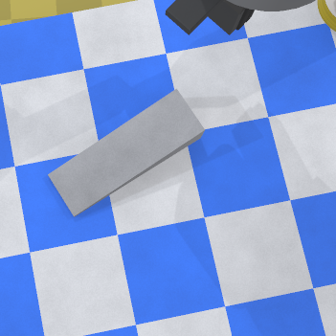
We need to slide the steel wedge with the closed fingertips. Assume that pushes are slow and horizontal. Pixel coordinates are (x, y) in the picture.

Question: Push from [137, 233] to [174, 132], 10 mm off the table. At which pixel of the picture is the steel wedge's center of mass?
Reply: [141, 144]

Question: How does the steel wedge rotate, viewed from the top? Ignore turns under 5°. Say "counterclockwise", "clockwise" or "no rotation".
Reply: counterclockwise
